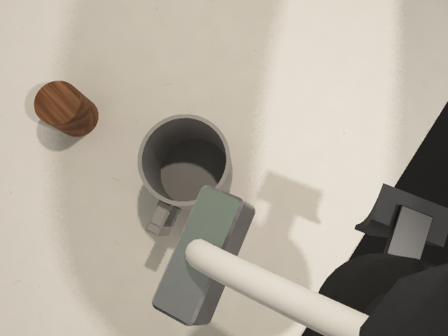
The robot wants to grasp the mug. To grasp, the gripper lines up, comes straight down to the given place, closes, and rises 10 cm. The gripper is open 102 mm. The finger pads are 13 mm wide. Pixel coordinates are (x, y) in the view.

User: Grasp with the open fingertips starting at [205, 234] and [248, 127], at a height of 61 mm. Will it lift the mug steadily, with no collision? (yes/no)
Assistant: no
